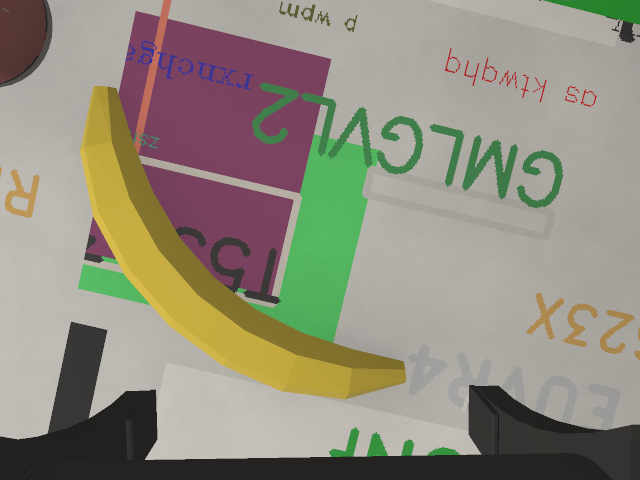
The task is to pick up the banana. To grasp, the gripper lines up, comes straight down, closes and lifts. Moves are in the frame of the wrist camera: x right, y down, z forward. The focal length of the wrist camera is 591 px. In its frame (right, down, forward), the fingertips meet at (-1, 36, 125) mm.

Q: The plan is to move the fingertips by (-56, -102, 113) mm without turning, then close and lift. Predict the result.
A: The fingers miss it, and close on air.

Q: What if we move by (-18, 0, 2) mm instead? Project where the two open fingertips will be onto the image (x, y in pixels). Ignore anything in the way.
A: (75, 410) and (381, 406)

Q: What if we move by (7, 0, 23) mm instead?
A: (211, 387) and (474, 383)
